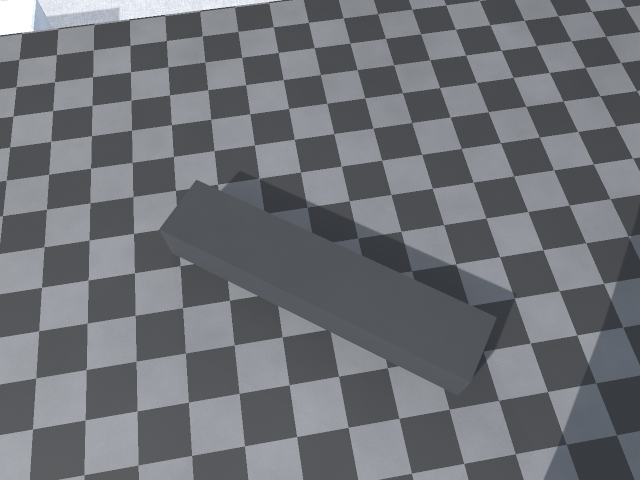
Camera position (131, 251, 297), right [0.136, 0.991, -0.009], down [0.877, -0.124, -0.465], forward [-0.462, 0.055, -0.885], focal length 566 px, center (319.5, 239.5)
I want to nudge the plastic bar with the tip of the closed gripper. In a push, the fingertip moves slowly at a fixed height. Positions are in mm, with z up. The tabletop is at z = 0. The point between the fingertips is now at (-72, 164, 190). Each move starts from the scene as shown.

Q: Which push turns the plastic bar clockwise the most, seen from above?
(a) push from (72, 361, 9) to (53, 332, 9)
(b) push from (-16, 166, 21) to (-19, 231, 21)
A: (b)
